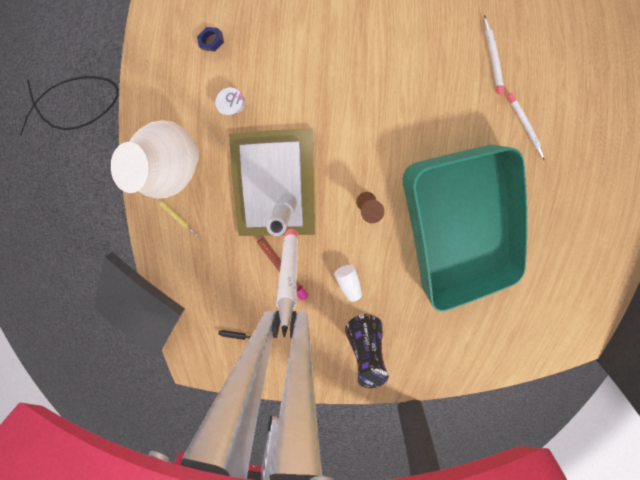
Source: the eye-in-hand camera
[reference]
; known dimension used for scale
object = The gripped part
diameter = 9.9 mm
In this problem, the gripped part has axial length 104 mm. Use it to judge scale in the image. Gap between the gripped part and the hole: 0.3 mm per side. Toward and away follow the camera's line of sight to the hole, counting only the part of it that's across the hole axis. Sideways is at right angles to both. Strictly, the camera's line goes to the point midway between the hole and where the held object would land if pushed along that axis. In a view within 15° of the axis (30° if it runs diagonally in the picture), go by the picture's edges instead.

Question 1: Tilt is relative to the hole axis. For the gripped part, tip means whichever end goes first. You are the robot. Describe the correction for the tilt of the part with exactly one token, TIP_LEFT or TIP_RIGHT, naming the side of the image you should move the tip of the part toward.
TIP_RIGHT

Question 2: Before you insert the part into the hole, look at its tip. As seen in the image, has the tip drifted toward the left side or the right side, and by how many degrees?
The left side, 5 degrees

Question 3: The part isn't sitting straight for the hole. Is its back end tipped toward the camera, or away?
Away
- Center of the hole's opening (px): (276, 226)
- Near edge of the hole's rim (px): (278, 221)
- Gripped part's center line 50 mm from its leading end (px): (288, 270)
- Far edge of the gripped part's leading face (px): (289, 239)
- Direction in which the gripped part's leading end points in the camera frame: [-0.05, -0.45, 0.89]
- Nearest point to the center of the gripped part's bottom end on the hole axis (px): (274, 231)
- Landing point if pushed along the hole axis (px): (292, 230)
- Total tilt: 6°
